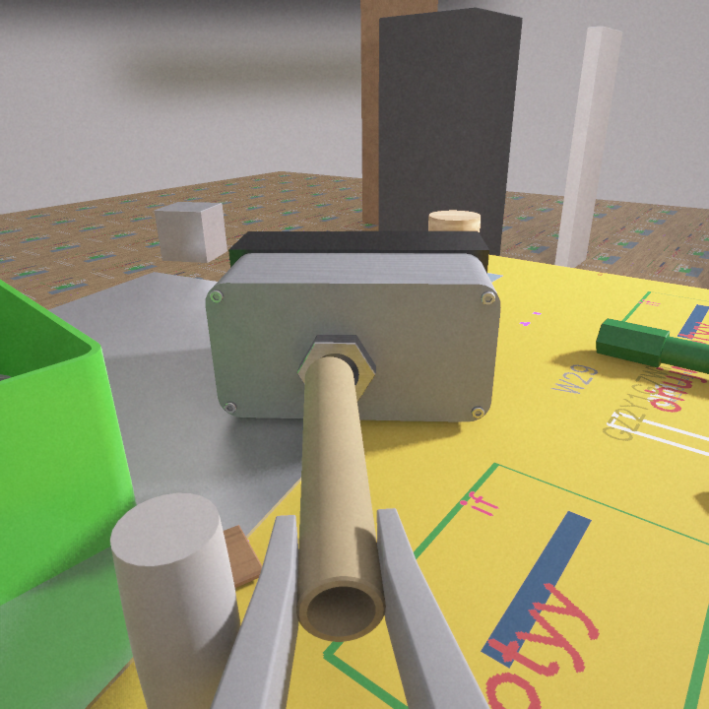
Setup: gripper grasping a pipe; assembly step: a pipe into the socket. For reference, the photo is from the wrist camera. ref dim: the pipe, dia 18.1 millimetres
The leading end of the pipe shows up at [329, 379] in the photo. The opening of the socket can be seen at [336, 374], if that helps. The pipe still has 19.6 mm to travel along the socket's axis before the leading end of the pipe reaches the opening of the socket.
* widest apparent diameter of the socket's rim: 46 px
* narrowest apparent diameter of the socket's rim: 41 px
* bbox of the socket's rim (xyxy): [313, 353, 358, 394]
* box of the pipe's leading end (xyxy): [304, 356, 353, 400]
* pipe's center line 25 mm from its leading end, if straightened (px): [321, 413]

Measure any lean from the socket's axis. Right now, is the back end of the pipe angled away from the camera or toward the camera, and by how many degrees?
Toward the camera, 2.4 degrees
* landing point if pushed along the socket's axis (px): [334, 356]
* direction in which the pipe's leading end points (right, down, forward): [-0.06, -0.41, 0.91]
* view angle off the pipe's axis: 26.6 deg
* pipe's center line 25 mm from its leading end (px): [331, 412]

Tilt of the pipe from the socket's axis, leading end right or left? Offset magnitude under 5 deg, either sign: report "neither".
left

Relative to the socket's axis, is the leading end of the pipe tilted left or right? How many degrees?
7.0 deg left

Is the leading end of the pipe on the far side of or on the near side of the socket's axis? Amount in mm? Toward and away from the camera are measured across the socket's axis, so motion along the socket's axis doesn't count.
7.7 mm to the near side

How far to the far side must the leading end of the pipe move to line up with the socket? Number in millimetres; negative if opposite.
7.7
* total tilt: 7.4 deg
